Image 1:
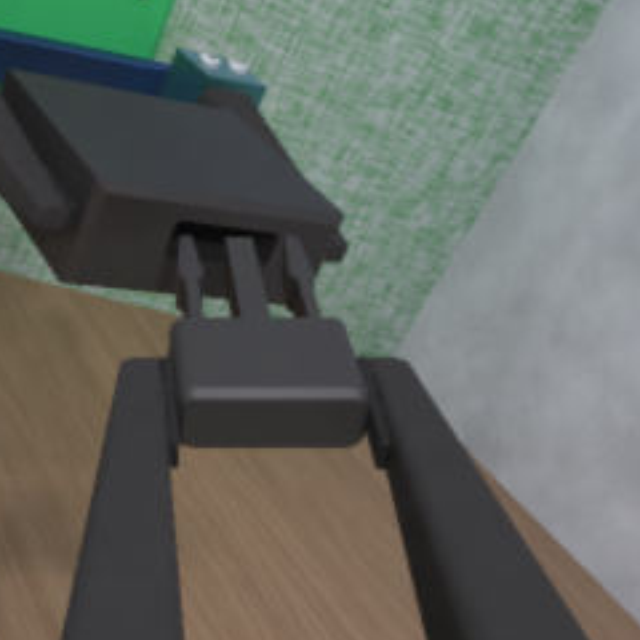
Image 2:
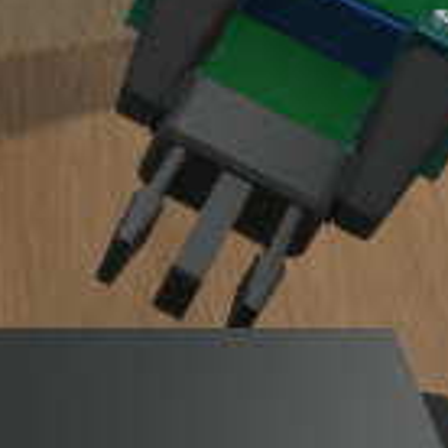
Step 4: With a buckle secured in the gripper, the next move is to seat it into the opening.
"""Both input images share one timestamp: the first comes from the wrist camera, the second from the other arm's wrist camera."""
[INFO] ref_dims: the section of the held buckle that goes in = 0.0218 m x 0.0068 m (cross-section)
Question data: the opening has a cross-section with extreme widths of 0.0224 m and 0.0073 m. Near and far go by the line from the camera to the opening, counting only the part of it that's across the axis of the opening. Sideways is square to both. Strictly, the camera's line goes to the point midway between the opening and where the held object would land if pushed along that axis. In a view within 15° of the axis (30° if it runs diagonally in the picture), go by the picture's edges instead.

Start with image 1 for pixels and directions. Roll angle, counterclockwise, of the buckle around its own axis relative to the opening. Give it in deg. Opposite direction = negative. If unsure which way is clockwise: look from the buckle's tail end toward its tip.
19
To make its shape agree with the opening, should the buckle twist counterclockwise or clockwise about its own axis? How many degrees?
19° clockwise
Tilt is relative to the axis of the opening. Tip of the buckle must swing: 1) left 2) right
1
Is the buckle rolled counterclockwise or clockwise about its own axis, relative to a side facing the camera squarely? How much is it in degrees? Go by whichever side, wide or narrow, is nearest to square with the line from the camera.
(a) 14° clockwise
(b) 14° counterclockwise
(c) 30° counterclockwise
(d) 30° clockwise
a
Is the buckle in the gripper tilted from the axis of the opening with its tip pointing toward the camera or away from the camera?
Away
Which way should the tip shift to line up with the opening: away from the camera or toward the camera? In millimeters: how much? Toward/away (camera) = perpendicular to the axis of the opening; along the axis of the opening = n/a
6.6 mm away
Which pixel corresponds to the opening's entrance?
(222, 245)
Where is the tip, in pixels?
(237, 254)
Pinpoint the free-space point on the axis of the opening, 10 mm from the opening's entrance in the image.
(248, 273)
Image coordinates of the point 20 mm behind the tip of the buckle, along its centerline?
(250, 315)
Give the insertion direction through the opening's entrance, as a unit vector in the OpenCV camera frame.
[-0.36, -0.57, 0.73]
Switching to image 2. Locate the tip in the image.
(175, 294)
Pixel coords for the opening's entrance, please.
(140, 378)
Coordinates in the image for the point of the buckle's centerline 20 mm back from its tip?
(214, 221)
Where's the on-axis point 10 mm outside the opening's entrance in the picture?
(132, 329)
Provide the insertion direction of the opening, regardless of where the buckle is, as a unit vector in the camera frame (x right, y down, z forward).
[0.00, 0.65, -0.76]
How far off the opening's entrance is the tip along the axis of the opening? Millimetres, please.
11.5 mm
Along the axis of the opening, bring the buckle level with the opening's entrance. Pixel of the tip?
(187, 350)
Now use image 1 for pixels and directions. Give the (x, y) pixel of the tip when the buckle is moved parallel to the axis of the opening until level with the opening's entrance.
(206, 221)
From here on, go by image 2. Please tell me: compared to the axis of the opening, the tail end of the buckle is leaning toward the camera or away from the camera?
Away
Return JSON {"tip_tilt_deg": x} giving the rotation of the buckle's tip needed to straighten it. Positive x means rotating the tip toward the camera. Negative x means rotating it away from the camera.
{"tip_tilt_deg": -8}
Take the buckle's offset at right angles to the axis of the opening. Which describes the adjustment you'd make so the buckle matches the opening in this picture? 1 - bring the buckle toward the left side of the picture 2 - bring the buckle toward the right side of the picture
1
